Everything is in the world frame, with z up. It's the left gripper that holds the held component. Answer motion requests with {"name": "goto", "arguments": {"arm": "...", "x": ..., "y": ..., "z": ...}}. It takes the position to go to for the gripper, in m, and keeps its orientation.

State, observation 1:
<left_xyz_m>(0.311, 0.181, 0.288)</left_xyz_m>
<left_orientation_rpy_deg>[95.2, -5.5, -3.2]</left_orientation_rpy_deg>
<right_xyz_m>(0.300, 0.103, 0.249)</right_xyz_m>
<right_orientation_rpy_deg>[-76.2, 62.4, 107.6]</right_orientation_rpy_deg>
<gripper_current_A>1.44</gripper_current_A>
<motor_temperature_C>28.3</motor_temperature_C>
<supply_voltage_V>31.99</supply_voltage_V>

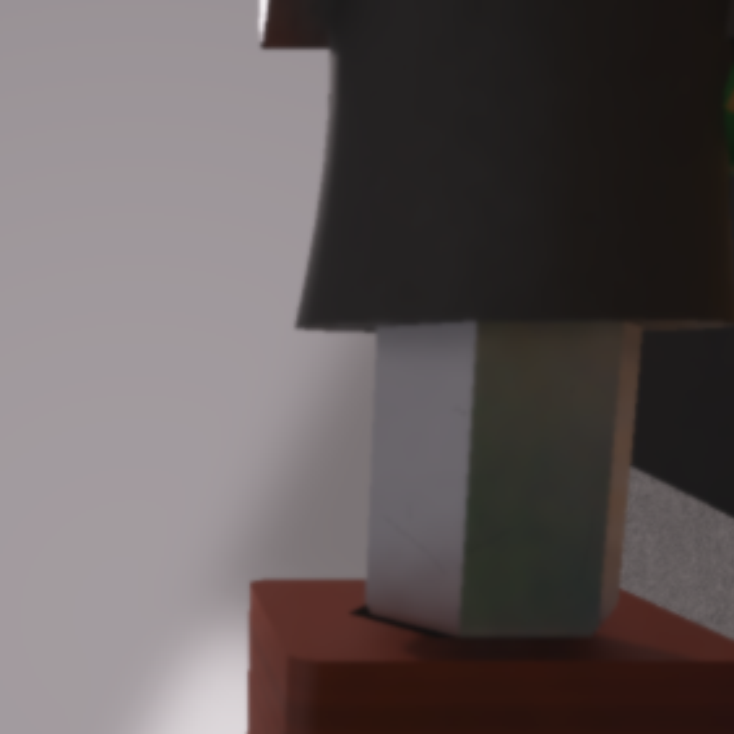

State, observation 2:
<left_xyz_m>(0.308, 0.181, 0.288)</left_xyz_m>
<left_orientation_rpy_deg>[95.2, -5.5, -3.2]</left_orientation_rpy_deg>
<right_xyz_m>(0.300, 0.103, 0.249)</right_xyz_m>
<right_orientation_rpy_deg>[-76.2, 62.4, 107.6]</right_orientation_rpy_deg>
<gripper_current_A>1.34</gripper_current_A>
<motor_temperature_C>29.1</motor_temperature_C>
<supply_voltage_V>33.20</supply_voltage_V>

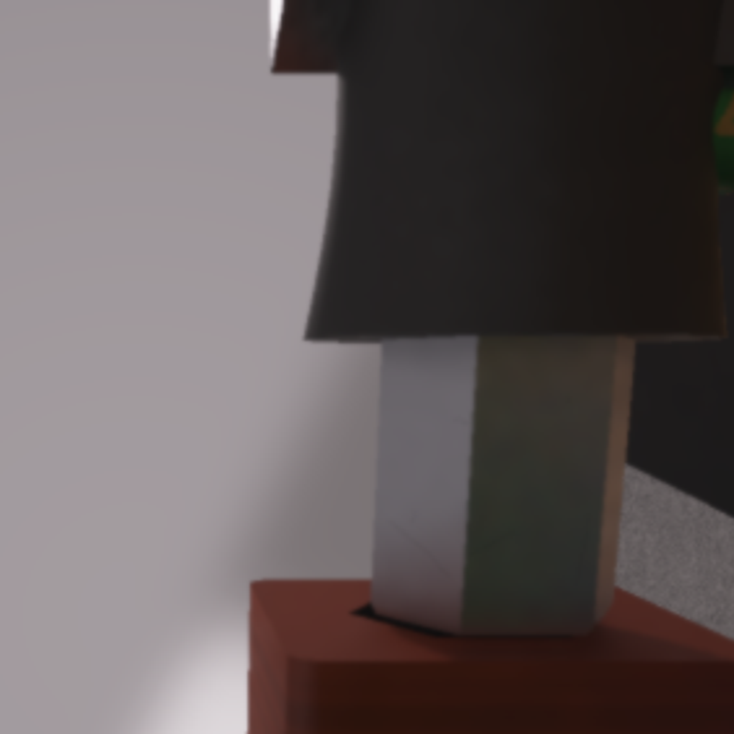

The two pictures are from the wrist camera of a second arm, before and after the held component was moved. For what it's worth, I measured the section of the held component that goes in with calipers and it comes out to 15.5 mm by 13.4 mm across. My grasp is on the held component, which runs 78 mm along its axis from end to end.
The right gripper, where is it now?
(0.300, 0.103, 0.249)

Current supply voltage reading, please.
33.20 V
